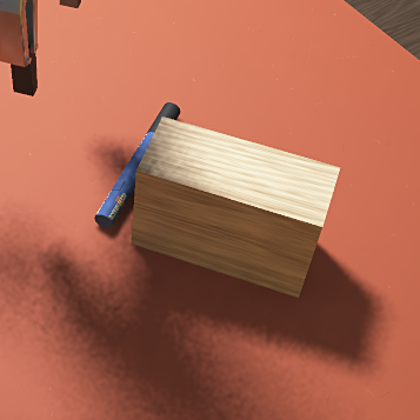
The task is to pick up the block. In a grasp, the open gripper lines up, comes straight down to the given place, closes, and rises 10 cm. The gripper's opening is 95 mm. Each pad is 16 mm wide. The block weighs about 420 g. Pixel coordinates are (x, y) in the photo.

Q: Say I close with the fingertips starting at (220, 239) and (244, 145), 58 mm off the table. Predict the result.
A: It's held firmly, and lifts cleanly.
